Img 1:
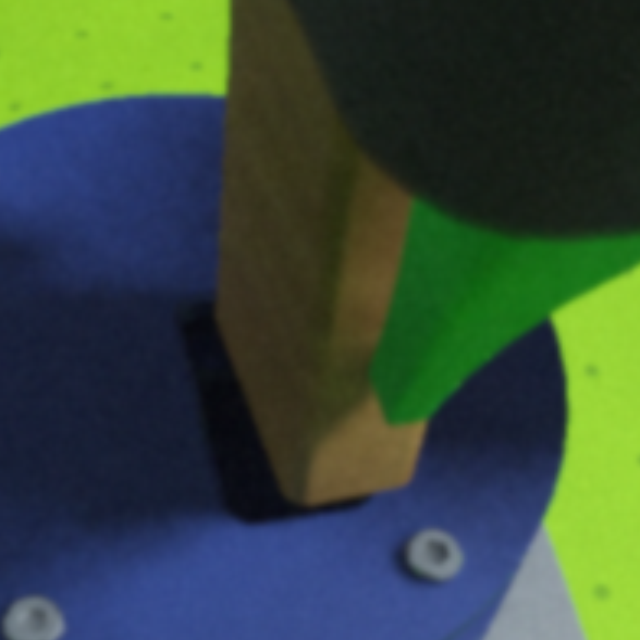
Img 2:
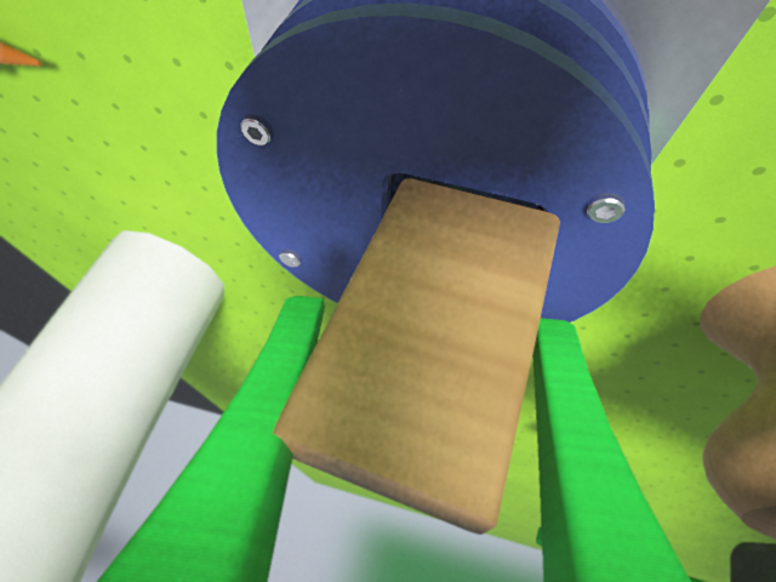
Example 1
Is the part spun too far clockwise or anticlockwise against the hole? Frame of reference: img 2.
anticlockwise
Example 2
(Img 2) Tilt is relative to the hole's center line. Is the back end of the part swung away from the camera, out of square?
No
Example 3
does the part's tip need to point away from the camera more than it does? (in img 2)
no
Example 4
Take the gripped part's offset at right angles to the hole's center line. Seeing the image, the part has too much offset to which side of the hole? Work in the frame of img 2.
The right
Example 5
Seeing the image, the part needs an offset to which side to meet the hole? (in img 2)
The left
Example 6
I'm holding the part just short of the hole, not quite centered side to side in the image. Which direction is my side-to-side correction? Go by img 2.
Leftward.
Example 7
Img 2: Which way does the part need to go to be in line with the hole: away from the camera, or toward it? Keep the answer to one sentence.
It needs to go away from the camera.
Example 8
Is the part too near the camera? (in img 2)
Yes
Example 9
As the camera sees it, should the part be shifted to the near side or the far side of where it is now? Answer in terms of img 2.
the far side
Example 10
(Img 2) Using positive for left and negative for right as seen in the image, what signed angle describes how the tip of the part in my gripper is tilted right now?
-5°
